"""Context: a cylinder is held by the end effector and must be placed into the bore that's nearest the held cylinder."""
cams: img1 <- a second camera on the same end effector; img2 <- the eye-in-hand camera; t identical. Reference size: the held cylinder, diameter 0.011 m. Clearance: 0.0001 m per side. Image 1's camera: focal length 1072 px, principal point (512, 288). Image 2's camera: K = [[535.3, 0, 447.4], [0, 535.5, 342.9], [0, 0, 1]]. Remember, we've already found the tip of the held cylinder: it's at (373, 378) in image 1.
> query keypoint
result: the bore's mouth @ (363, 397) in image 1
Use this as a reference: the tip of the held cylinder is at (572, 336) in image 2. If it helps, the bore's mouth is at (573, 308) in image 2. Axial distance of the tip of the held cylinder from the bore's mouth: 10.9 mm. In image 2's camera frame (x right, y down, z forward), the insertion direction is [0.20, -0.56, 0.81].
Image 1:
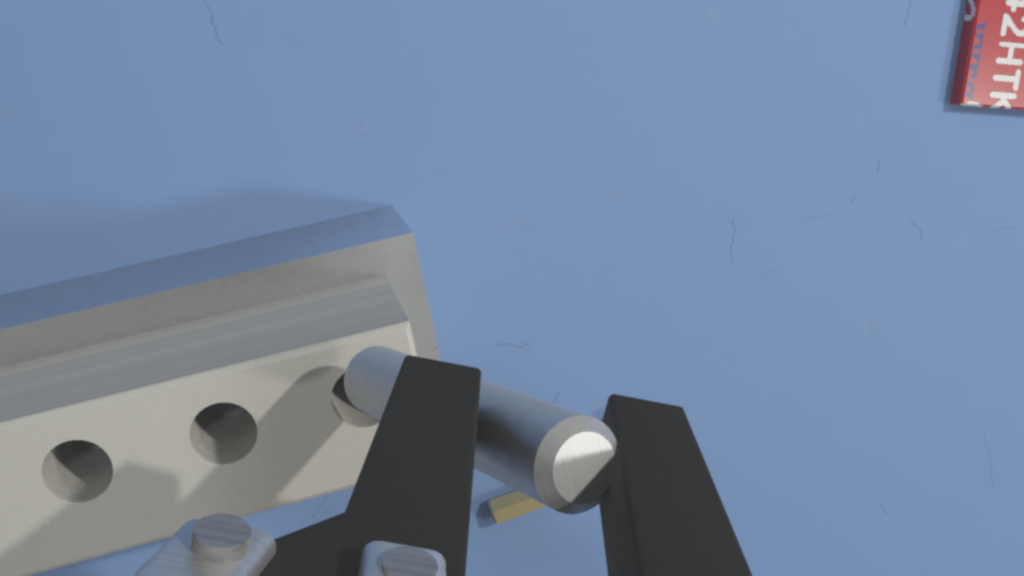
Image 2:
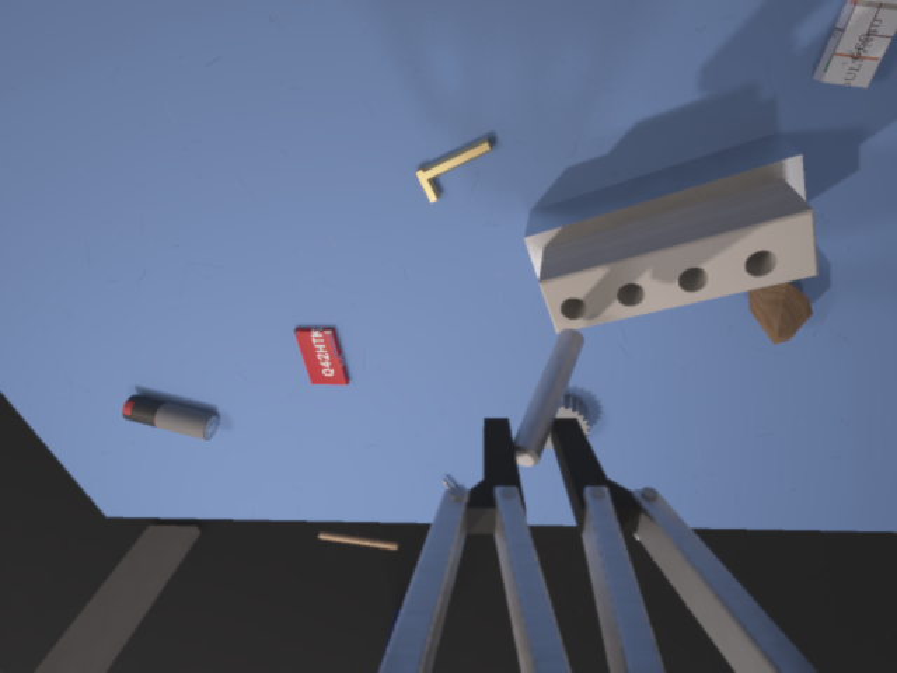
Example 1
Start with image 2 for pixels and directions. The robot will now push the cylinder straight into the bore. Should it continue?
Not yet. Swing the cylinder's rear end 13.9° to the right and 9.5° toward the viewer, pivoting on its leading end. Move the cylinder 7 mm toward the viewer. Then slide it straight in.
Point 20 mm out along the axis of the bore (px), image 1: (375, 439)
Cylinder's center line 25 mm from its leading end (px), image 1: (434, 404)
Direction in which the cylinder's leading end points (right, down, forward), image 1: [-0.46, -0.07, 0.88]
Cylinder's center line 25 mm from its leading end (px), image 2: (555, 377)
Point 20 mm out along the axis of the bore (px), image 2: (572, 333)
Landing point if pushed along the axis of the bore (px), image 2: (572, 322)
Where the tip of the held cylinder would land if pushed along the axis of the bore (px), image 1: (366, 358)
